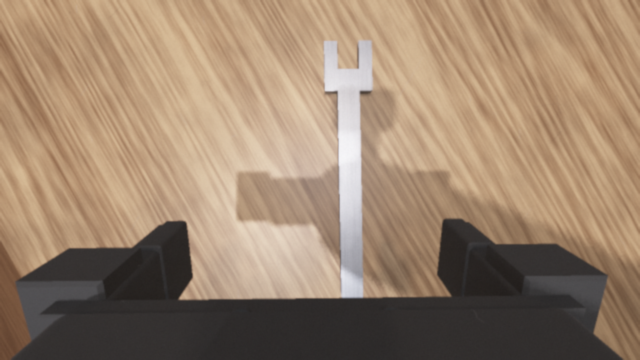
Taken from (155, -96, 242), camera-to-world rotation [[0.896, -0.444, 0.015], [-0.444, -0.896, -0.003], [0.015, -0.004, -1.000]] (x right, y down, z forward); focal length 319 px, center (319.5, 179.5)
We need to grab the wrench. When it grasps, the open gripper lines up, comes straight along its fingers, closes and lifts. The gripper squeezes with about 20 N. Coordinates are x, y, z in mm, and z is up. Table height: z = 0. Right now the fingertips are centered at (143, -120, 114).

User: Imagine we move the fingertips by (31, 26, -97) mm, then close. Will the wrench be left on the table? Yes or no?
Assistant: Yes

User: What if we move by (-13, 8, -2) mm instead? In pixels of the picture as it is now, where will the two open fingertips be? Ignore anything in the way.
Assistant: (154, 246) and (400, 244)

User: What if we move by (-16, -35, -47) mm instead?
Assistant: (226, 302) and (408, 300)

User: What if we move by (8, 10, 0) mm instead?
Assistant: (196, 218) and (444, 216)

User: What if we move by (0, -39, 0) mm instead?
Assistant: (233, 337) and (481, 334)
